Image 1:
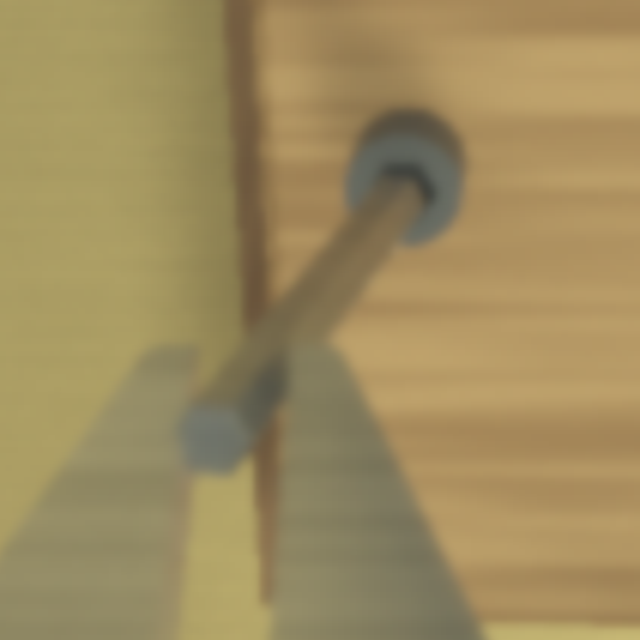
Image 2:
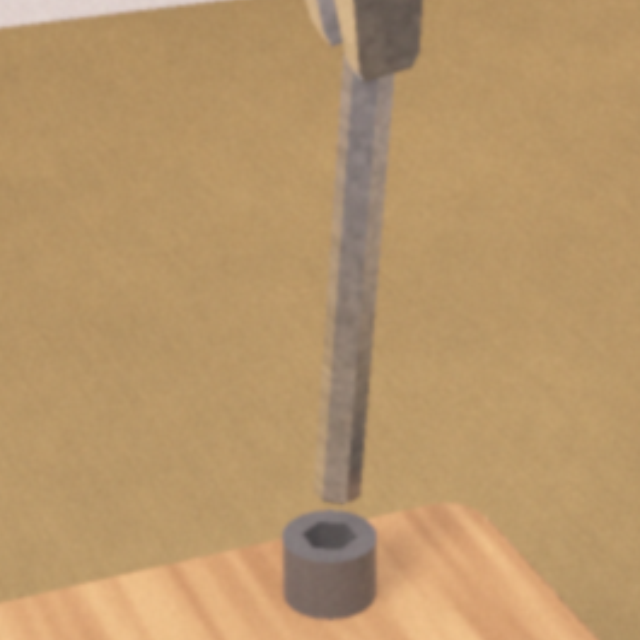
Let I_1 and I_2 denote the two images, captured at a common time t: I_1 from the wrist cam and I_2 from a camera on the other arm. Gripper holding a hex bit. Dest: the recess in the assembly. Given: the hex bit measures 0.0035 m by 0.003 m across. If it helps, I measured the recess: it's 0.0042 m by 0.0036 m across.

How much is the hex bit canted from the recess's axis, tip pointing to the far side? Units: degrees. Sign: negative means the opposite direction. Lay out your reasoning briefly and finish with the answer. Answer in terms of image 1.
Tip at (396, 201)
30 mm back along its center line: (271, 363)
If it were straight, that would be at (343, 438)
The difference has a component of 53.6 px to the near side
At about 19.57 px/mm, that's 53.6 / 19.57 = 2.7 mm
Its back end leans asin(2.7 / 30) = 5° that way, so its tip points to the far side
Answer: 5
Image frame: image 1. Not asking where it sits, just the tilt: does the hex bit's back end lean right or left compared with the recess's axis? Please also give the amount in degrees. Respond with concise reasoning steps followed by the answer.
Tip at (396, 201)
30 mm back along its center line: (271, 363)
If it were straight, that would be at (343, 438)
The difference has a component of 85.9 px left
At about 22.0 px/mm, that's 85.9 / 22.0 = 3.9 mm
Its back end leans asin(3.9 / 30) = 7° that way, so its tip points right
Answer: left, 7 deg
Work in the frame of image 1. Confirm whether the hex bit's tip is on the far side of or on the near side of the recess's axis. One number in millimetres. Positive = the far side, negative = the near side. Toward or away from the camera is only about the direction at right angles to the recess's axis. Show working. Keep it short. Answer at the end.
Image 1: tip at (396, 201), recess at (402, 192)
Image 2: tip at (336, 496), recess at (329, 535)
Let g be the gap along the axis, d the offset away from image 1's camera, and s the offset to the right in image 1
s ≈ -0.3 mm
In image 1 it looks 0.6 mm out along the axis: 0.36 g + 0.93 d = 0.6
In image 2 it looks 2.9 mm out along the axis: 0.84 g - 0.09 d - 0.54 s = 2.9
Solving: g = 3.2 mm, d = -0.6 mm
Answer: -0.6
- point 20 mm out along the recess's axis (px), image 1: (372, 331)
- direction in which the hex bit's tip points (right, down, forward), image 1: [0.19, -0.32, 0.93]
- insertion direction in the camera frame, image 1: [0.08, -0.43, 0.90]
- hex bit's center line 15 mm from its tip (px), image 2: (351, 300)
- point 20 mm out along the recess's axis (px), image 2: (328, 290)
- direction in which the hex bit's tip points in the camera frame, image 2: [-0.08, 0.89, 0.45]
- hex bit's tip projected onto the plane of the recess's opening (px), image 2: (336, 533)
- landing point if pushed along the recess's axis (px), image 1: (400, 182)
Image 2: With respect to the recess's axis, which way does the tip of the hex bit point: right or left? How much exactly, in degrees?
left, 4 deg
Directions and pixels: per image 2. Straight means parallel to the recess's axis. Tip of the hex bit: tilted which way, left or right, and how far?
4° to the left
